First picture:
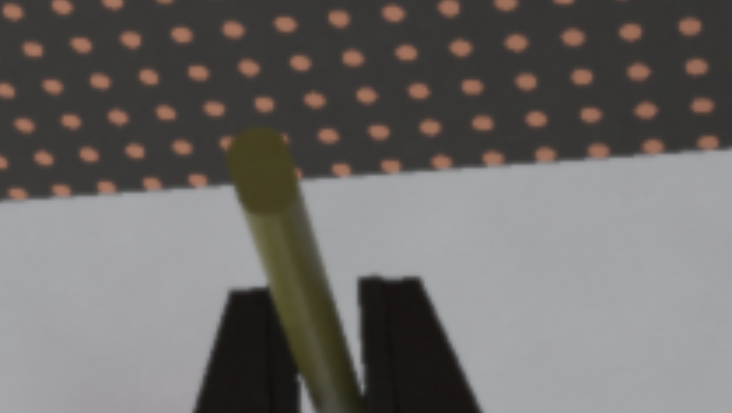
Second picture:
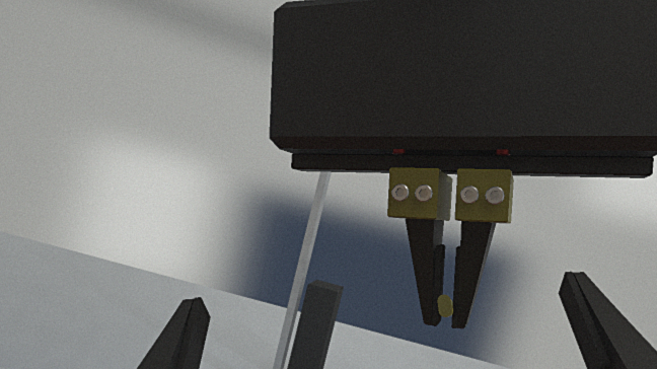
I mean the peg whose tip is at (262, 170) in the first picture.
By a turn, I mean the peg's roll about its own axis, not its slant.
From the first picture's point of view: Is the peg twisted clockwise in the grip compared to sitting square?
No

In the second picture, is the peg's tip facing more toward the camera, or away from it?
Toward

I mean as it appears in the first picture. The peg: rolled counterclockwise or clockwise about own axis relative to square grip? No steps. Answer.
Counterclockwise

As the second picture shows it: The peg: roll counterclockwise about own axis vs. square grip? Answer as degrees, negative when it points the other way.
12
